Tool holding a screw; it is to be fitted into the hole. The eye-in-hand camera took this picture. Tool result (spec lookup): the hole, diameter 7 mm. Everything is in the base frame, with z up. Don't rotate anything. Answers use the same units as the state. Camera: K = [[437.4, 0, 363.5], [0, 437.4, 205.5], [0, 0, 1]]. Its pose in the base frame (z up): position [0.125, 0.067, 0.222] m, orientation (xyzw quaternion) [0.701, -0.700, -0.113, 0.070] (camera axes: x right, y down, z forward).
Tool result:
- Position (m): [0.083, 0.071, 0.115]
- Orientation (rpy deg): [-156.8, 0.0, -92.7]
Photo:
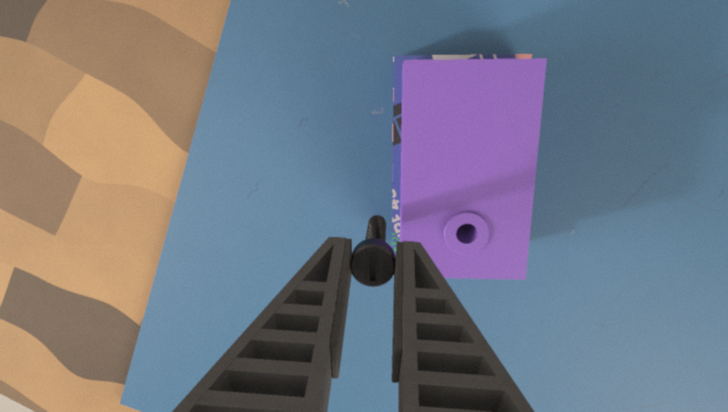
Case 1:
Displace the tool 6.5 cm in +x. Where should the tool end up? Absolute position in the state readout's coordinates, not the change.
[0.148, 0.071, 0.115]
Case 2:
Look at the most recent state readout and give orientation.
[-156.8, 0.0, -92.7]
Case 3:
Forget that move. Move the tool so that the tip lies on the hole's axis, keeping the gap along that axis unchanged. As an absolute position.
[0.079, 0.042, 0.115]
